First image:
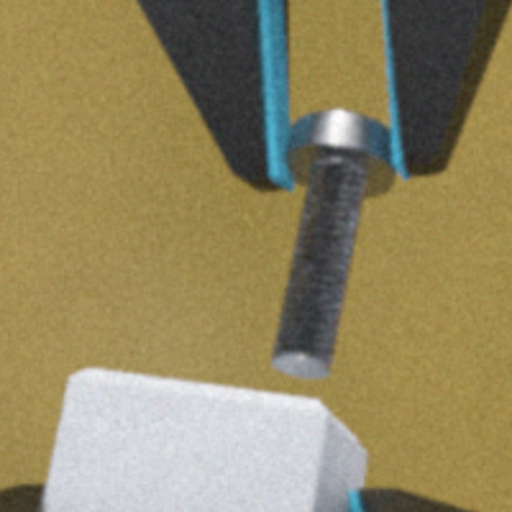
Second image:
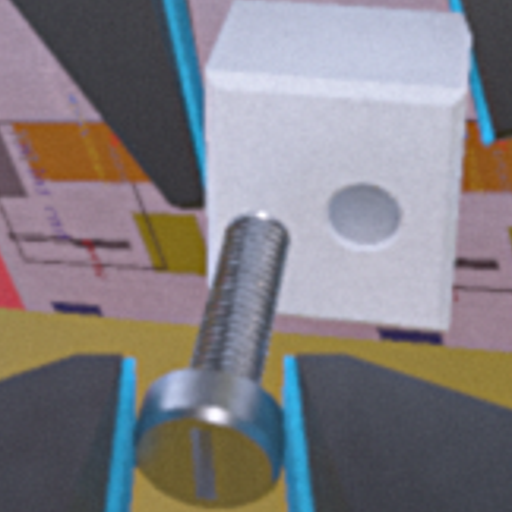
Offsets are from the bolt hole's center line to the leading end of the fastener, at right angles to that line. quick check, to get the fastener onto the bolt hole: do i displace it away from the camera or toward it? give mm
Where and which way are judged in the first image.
away from the camera, 2.3 mm
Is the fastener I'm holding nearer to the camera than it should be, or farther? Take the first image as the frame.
It's nearer than it should be.
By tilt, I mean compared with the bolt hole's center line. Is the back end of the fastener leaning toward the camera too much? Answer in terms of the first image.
No
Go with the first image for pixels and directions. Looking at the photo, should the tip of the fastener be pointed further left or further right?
It should be pointed further right.
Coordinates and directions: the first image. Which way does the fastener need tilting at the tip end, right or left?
Right
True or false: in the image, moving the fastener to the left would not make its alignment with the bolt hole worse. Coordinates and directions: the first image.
True
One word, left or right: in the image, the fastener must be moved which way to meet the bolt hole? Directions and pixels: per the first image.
left
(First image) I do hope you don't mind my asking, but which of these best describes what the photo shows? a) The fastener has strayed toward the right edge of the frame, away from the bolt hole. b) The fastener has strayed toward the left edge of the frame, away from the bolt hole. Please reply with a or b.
a
